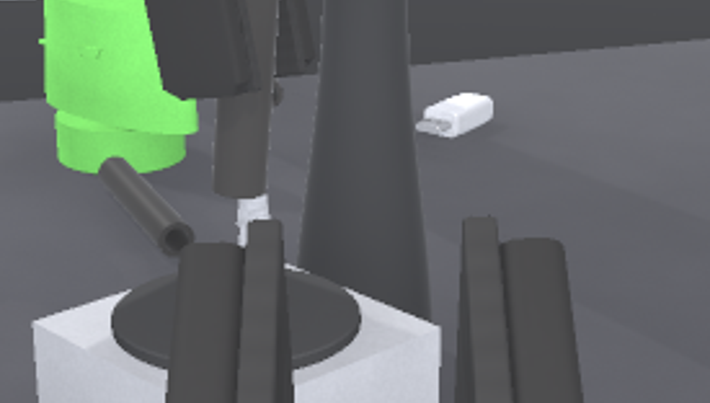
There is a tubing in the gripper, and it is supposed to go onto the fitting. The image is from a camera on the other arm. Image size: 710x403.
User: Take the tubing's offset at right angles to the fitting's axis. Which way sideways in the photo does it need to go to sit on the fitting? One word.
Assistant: right
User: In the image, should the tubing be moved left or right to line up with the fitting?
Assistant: Right
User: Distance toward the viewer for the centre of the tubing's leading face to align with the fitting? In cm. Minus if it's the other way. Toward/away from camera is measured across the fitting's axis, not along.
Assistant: -0.3
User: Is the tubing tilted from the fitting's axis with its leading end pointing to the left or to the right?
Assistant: left
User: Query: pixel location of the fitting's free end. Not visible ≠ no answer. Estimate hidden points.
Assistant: (253,193)
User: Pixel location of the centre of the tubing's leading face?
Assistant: (238,191)
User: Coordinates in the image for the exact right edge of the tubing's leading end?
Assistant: (266,192)
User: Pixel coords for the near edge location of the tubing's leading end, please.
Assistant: (238,199)
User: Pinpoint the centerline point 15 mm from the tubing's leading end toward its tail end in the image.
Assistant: (244,99)
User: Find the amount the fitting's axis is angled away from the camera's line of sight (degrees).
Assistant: 71
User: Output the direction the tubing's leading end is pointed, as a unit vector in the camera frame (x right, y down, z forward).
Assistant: [-0.10, 0.93, 0.35]
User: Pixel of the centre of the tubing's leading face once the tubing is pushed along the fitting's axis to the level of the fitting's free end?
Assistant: (238,199)
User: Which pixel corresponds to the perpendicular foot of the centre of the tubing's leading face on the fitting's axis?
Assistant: (252,185)
